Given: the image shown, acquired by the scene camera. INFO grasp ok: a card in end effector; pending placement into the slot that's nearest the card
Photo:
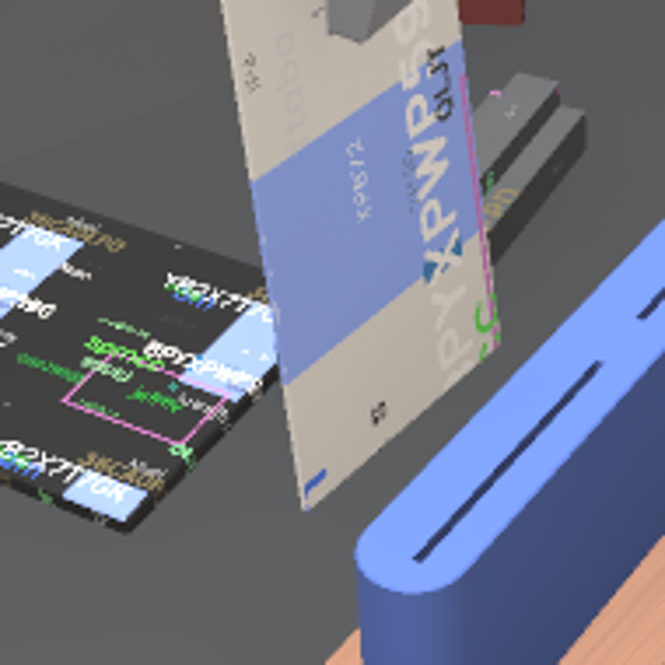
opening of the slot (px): (513,456)
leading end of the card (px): (406,424)
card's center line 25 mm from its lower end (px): (386,282)
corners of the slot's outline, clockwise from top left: (594,361), (603,365), (423,560), (413,556)
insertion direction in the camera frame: [0.04, 0.88, 0.47]
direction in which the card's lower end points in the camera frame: [0.12, 0.94, 0.32]
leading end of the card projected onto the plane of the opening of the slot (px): (407,443)
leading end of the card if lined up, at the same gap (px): (512,437)
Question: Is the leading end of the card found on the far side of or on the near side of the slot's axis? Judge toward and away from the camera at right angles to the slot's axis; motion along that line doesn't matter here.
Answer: far side
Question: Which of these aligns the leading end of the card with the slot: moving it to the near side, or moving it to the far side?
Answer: near side
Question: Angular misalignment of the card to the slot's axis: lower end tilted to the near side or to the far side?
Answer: near side
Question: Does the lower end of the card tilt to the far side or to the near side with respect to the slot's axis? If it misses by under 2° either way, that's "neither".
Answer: near side
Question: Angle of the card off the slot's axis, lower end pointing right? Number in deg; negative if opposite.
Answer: 5
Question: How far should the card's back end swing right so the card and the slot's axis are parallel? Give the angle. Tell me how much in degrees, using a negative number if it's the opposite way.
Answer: 5
